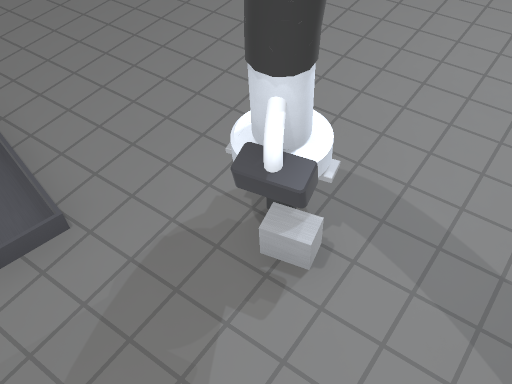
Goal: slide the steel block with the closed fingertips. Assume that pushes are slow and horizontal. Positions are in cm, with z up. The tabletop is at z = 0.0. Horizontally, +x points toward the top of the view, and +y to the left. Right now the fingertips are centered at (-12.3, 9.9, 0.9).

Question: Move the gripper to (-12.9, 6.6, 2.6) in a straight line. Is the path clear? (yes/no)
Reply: yes
